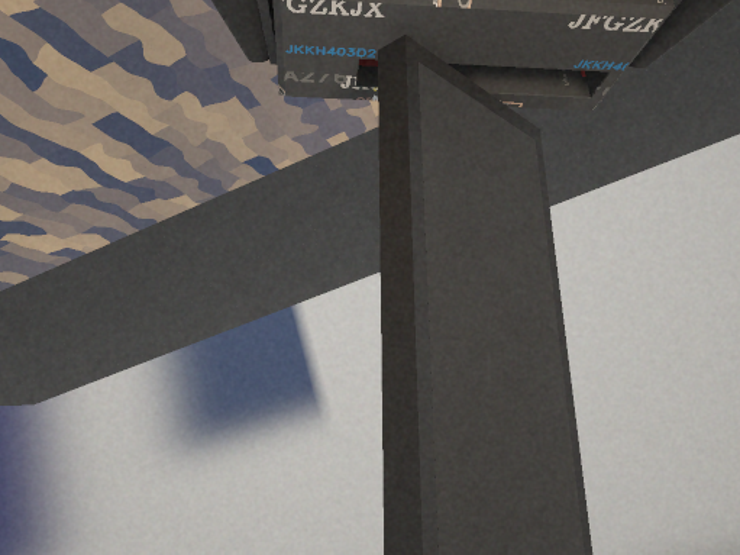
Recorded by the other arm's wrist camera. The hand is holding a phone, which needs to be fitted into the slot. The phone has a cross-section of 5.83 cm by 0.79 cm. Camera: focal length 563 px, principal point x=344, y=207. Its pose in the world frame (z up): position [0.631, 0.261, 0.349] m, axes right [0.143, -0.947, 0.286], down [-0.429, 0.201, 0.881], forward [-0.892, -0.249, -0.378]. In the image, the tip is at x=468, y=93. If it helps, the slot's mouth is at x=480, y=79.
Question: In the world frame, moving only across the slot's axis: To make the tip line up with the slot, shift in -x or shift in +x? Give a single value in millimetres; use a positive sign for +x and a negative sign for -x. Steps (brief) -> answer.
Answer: Move right ≈ 3.1 mm, along [0.40, -0.87, 0.27]
Move away from the camera ≈ -1.9 mm, along [-0.92, -0.38, 0.12]
x: 3.1 × 0.4 + -1.9 × -0.92 = 3.0 mm
Final answer: 3.0
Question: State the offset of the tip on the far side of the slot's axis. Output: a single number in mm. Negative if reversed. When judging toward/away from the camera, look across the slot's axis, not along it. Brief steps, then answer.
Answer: Tip at x=468, y=93, slot at x=480, y=79
Gap along the axis ≈ 2.3 mm
Pushed straight in, it lands at x=467, y=86
Its miss has a component of 4.7 px away from the camera
Scale that way ≈ 2.49 px/mm
Offset = 4.7 / 2.49 = 1.9 mm
Final answer: 1.9
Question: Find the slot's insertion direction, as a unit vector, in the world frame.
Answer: [0.00, -0.30, -0.95]
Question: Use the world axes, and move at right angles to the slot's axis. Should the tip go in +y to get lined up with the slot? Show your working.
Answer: Move right ≈ 3.1 mm, along [0.40, -0.87, 0.27]
Move away from the camera ≈ -1.9 mm, along [-0.92, -0.38, 0.12]
y: 3.1 × -0.87 + -1.9 × -0.38 = -2.0 mm
Final answer: no
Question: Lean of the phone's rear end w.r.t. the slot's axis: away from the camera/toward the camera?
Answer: away
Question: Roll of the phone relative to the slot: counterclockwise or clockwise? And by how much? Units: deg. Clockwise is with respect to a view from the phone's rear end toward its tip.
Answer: clockwise, 41°
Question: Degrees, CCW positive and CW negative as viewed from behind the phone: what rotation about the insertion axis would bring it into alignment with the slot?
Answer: 41°
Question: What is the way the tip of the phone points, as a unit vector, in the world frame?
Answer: [0.09, -0.28, -0.95]
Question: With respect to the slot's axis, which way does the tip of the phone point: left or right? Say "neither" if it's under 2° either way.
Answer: neither
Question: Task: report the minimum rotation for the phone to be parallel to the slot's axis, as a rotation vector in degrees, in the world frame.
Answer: [-1, 5, -2]
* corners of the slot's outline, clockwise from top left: x=359, y=59, x=609, y=72, x=590, y=97, x=355, y=86
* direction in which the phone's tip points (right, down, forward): [0.01, -0.94, 0.35]
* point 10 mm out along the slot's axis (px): x=484, y=113
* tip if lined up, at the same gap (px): x=480, y=87
